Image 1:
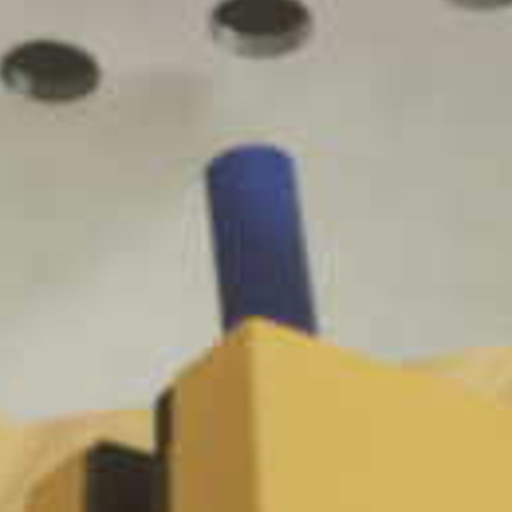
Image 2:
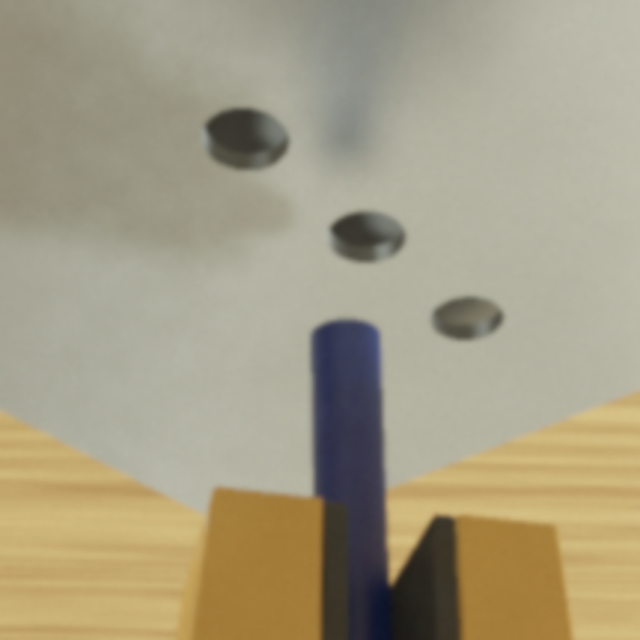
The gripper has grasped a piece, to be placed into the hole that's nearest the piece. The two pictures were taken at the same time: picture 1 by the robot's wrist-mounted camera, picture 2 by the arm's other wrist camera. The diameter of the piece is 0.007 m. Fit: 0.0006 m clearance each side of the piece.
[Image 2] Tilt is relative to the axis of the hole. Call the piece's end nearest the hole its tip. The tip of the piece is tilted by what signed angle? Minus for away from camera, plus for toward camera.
+6°
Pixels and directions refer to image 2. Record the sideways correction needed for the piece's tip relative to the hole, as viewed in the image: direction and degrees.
Right, 2°
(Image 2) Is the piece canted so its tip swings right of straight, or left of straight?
Left
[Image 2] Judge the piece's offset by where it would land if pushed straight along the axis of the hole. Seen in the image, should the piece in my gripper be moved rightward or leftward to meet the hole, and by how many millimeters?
Rightward, 2.0 mm
